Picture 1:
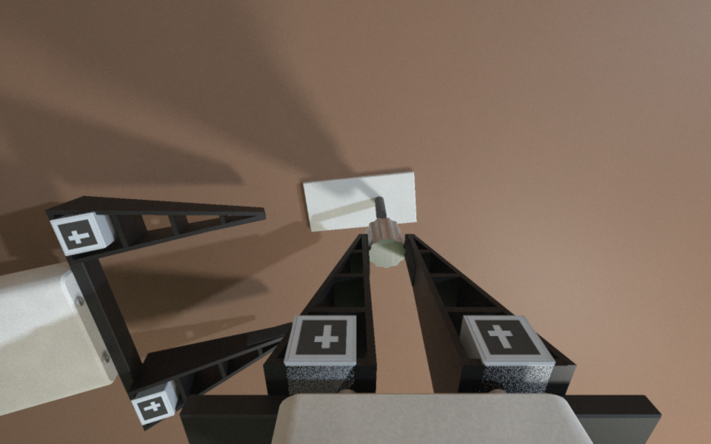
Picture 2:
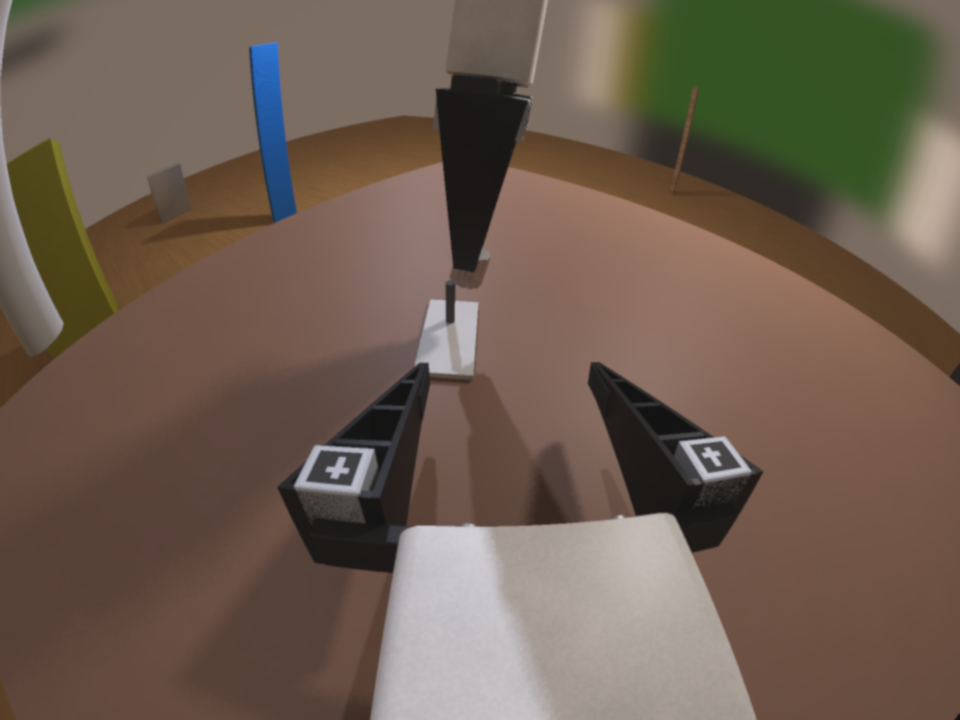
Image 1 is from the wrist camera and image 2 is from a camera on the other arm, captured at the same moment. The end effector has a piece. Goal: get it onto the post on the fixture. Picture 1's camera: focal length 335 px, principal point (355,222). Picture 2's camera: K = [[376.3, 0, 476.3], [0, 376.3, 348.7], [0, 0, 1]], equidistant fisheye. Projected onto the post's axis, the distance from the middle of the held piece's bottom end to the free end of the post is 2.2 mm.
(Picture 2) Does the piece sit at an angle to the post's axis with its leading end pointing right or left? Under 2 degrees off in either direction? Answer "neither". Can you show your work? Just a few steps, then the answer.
Leading end at (465,280)
10 mm back along its center line: (470,264)
If it were straight, that would be at (466,264)
The difference has a component of 4.2 px right
At about 1.84 px/mm, that's 4.2 / 1.84 = 2.3 mm
Its rear end leans asin(2.3 / 10) = 13° that way, so its leading end points left
=> left

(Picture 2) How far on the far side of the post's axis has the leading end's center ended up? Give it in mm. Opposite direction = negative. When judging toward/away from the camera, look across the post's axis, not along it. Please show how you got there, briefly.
Picture 2: leading end at (465,280), post at (450,282)
Picture 1: leading end at (382,231), post at (381,215)
Let g be the gap along the axis, d the offset away from picture 2's camera, and s the offset to the right in picture 2
s ≈ 8.2 mm
In picture 2 it looks 1.5 mm out along the axis: 0.85 g + 0.53 d - 0.01 s = 1.5
In picture 1 it looks -0.3 mm across the axis (right is positive): 1.0 d + 0.03 s = -0.3
Solving: g = 2.2 mm, d = -0.5 mm
=> -0.5
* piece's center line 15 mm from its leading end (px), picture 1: (386,249)
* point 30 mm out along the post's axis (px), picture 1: (384,238)
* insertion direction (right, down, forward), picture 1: [0.03, -0.35, 0.93]
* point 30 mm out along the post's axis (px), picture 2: (451,234)
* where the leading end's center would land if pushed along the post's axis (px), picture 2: (465,283)
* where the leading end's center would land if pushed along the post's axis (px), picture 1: (382,230)
